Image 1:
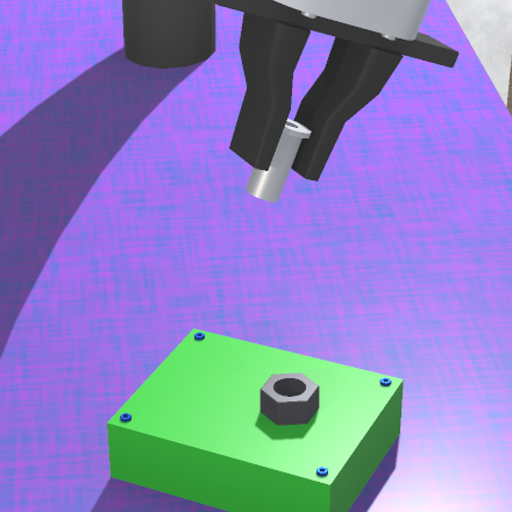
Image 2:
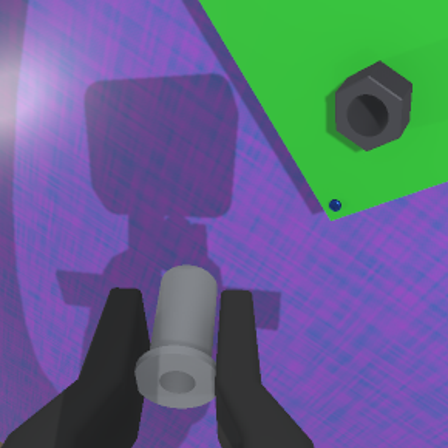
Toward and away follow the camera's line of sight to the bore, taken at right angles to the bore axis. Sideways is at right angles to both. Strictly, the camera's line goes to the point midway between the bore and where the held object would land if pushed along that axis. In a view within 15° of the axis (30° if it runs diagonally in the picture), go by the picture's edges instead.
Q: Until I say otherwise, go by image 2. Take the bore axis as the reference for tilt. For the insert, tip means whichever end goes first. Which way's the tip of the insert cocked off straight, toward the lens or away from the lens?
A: Away
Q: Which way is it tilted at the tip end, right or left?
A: left
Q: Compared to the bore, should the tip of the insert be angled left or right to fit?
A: Right.
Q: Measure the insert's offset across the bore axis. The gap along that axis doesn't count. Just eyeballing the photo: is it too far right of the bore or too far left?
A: It's too far left.
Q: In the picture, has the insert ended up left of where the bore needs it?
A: Yes
